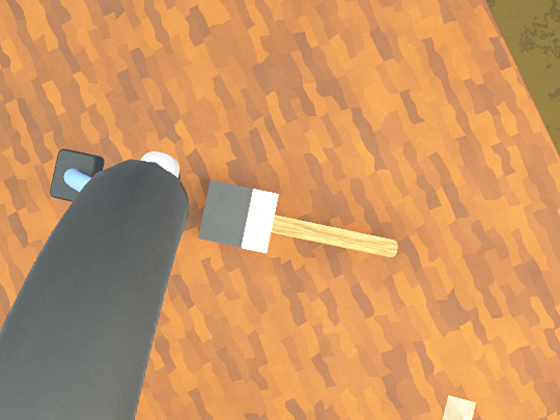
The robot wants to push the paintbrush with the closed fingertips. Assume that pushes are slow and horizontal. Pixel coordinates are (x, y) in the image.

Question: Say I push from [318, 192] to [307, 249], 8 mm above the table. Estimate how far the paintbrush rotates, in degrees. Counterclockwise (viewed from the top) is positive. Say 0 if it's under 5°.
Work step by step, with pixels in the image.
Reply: In the image, it goes mostly down.
The center of mass is at [273, 223].
The push's line passes right of the center of mass.
Pushing down, right of the center of mass, turns it clockwise.
Answer: -24
